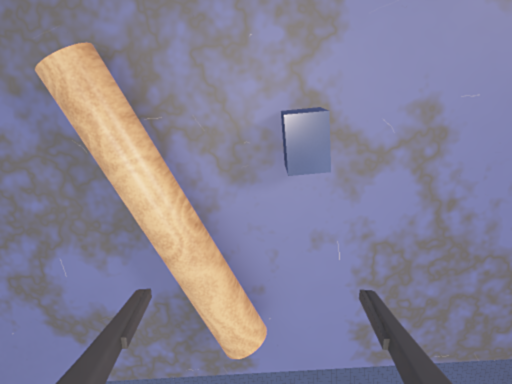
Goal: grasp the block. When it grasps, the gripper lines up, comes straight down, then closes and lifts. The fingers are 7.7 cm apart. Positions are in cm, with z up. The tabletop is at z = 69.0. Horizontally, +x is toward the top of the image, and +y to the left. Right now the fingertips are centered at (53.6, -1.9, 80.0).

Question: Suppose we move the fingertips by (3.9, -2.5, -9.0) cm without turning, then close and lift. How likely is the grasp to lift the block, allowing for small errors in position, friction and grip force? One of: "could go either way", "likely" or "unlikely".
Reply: likely
